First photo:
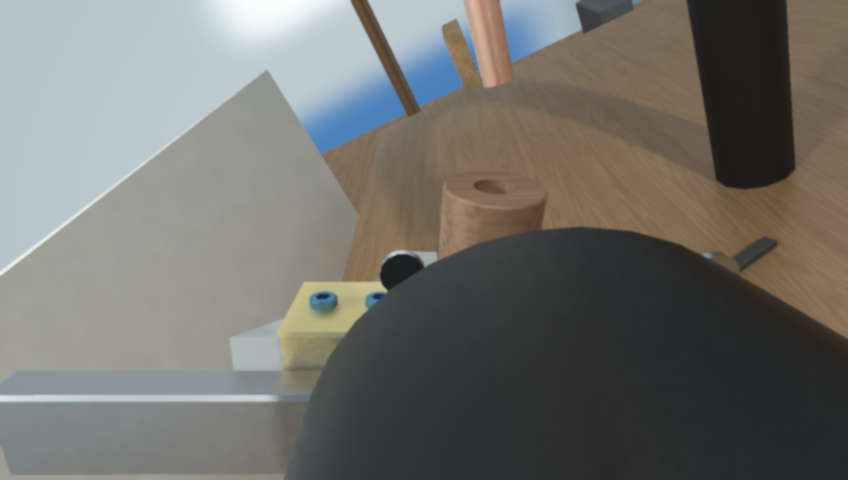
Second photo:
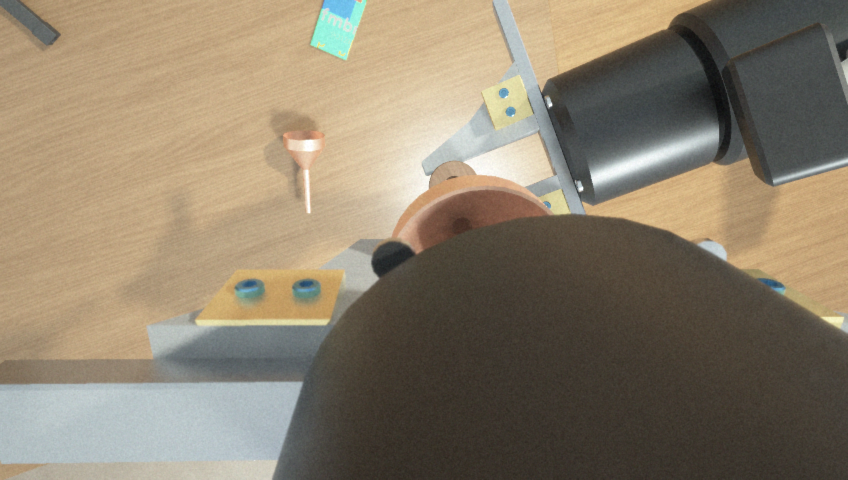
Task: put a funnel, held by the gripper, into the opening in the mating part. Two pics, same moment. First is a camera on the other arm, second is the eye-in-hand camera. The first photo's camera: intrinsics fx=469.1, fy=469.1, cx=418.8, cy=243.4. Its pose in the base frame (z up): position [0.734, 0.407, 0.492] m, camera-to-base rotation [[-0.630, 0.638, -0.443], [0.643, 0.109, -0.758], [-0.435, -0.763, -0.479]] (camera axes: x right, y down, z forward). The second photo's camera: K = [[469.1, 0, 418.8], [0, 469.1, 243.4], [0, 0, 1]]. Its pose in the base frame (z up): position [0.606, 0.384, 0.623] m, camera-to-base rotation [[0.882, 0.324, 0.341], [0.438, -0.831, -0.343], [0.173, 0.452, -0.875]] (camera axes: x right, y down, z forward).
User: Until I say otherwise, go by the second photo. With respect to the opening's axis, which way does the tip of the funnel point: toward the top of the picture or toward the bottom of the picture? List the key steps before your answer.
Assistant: Tip at [447, 187]
30 mm back along its center line: [456, 210]
If it were straight, that would be at [447, 180]
The difference has a component of 30.4 px toward the bottom of the picture
At about 3.32 px/mm, that's 30.4 / 3.32 = 9.2 mm
Its rear end leans asin(9.2 / 30) = 18° that way, so its tip points toward the top of the picture
Answer: up

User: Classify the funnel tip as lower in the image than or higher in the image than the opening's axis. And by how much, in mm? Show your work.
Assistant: Tip at [447, 187], opening at [454, 186]
Gap along the axis ≈ 19.5 mm
Pushed straight in, it lands at [447, 191]
Its miss has a component of 4.9 px toward the bottom of the picture
Scale that way ≈ 2.48 px/mm
Offset = 4.9 / 2.48 = 2.0 mm
Answer: 2.0 mm lower
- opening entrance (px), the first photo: [494, 186]
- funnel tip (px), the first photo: [498, 82]
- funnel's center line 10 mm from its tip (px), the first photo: [486, 25]
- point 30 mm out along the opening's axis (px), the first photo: [513, 21]
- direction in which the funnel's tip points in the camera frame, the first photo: [0.29, 0.86, 0.42]
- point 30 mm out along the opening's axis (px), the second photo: [455, 179]
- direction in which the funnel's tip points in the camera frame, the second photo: [-0.03, -0.35, 0.94]
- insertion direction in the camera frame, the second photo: [0.06, -0.05, 1.00]
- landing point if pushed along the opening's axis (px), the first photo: [488, 180]

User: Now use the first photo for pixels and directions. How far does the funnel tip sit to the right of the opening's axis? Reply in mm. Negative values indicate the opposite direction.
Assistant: -1.4

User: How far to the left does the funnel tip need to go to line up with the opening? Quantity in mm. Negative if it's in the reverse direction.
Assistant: -1.4
